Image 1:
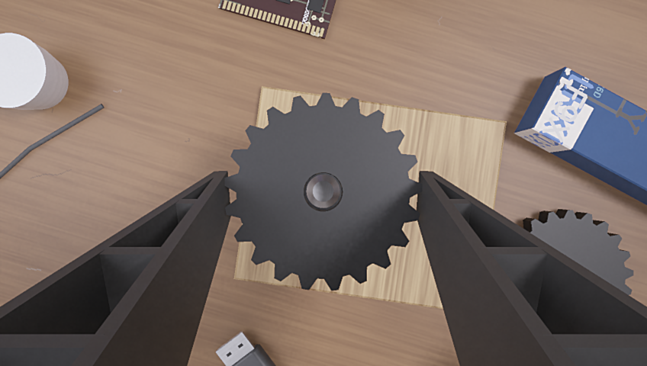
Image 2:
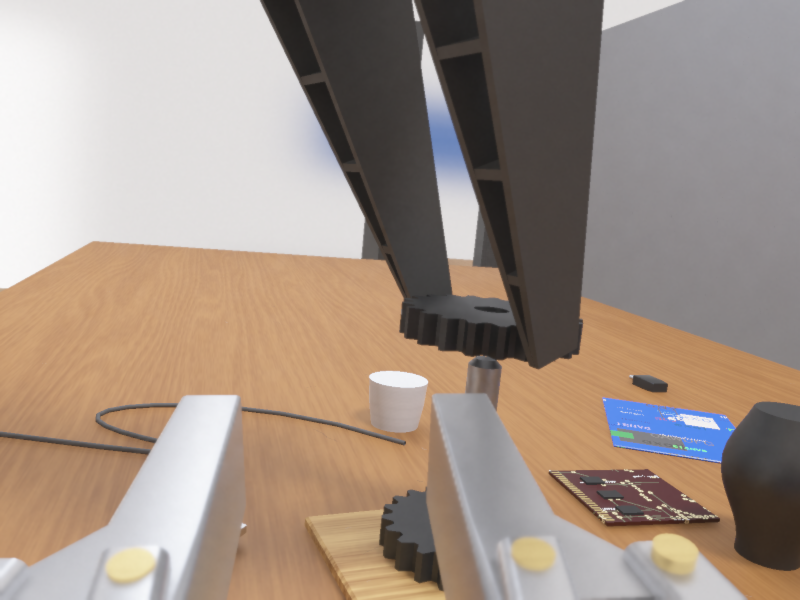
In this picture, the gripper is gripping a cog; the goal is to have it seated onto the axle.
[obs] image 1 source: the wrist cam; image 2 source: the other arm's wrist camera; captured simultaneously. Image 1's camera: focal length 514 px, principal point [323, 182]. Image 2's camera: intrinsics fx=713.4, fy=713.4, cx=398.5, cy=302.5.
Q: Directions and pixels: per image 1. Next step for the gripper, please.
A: It's lined up and straight, so push it straight on.
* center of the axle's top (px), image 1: [323, 191]
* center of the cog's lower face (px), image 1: [323, 191]
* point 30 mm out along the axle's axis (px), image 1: [323, 193]
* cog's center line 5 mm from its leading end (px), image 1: [323, 191]
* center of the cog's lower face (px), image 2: [488, 339]
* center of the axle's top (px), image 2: [485, 358]
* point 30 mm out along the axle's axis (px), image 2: [496, 262]
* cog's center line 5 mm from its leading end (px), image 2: [490, 323]
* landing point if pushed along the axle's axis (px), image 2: [485, 358]
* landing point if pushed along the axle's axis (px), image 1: [323, 191]
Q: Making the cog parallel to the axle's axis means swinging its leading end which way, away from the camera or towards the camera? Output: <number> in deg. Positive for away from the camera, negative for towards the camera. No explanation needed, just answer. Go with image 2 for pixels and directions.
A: 0
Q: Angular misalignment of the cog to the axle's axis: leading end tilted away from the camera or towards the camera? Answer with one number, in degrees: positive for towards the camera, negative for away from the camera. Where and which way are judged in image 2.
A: 0
